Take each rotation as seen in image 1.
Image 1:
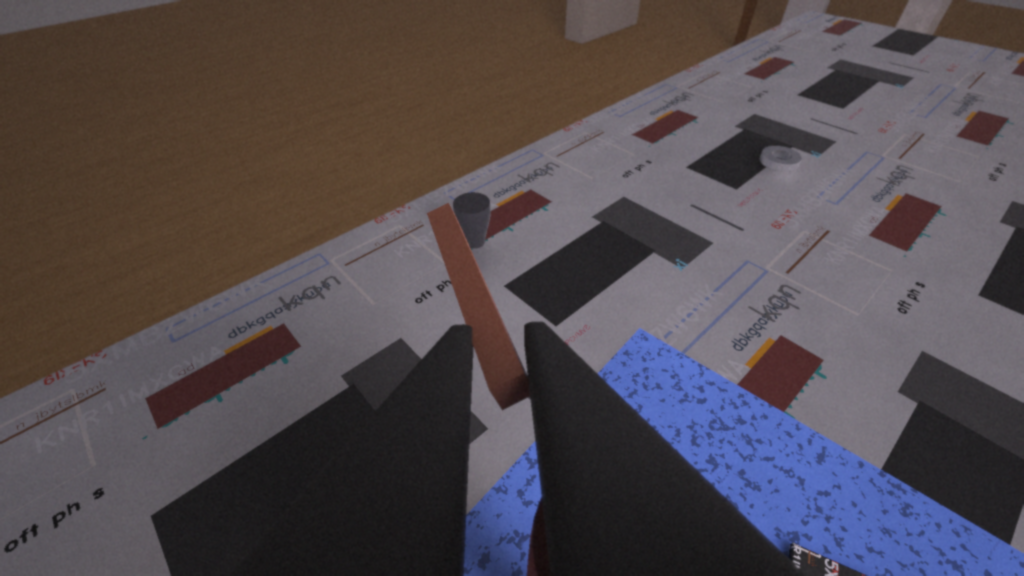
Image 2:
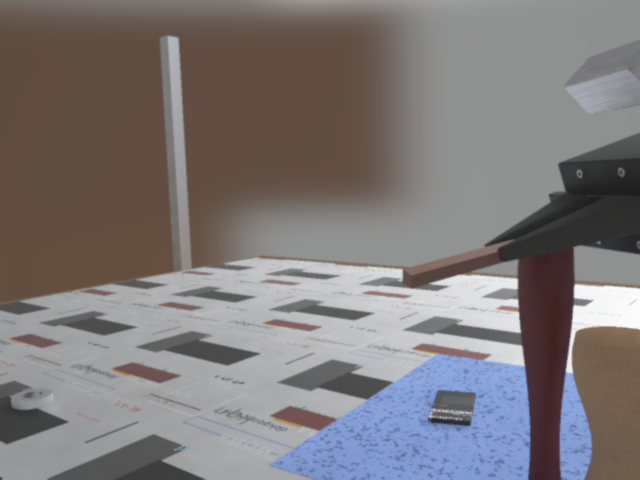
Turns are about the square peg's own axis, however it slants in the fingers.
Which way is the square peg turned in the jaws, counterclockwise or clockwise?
Counterclockwise
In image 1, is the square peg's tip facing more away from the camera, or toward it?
Away
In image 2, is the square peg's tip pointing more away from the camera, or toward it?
Toward
